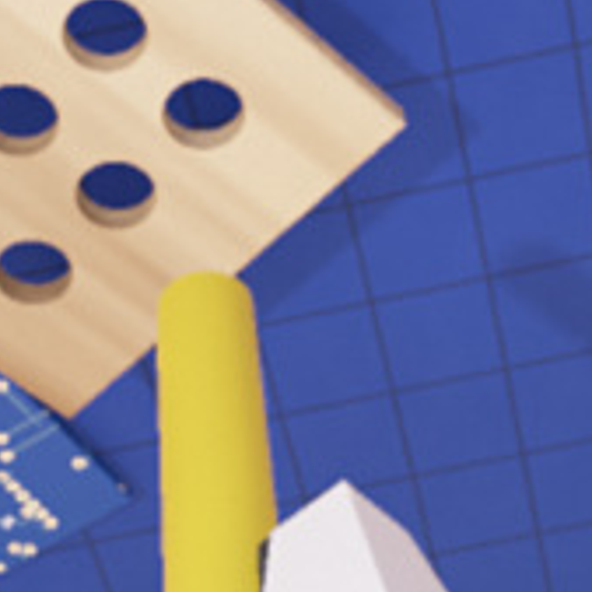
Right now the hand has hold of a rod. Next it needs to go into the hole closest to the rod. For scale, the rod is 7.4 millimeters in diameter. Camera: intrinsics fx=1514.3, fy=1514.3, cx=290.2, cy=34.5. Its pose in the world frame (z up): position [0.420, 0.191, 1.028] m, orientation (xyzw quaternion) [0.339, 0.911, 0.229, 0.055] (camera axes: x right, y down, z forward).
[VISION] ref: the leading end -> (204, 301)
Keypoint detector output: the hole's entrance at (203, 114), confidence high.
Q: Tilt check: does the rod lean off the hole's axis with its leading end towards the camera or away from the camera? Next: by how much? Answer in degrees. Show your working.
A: If it were straight, the rod would be seen about 37° from end-on
It's seen about 40° from end-on
Its back end leans 40 - 37 = 3° away from the camera, so its leading end points towards the camera
So: 3° towards
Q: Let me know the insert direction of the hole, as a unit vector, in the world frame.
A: [0.00, 0.00, -1.00]
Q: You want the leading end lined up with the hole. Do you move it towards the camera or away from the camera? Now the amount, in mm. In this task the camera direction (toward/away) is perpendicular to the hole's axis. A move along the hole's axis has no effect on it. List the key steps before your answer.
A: Leading end at (204, 301), hole at (203, 114)
Gap along the axis ≈ 31.0 mm
Pushed straight in, it lands at (203, 103)
Its miss has a component of 11.3 px towards the camera
Scale that way ≈ 9.06 px/mm
Offset = 11.3 / 9.06 = 1.2 mm
So: 1.2 mm away
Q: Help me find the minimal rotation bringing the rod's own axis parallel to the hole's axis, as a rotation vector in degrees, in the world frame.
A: [4, 0, 0]
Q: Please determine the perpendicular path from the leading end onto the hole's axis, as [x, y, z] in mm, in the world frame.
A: [0.8, 1.0, 0.0]
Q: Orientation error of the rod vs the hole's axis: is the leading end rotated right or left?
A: Left
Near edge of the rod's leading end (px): (204, 272)
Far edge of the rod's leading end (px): (204, 329)
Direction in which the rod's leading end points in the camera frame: [-0.09, -0.50, 0.86]
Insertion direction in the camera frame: [-0.05, -0.45, 0.89]
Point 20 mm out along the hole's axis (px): (204, 233)
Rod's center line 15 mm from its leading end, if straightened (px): (205, 435)
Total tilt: 4°
